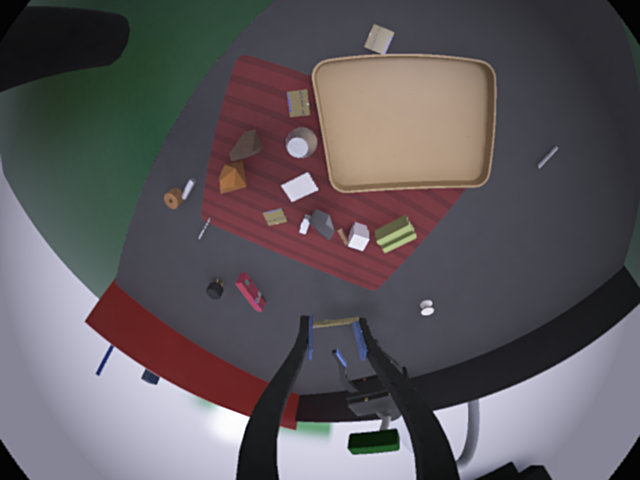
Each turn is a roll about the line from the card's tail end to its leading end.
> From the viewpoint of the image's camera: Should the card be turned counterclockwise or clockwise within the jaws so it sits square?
clockwise
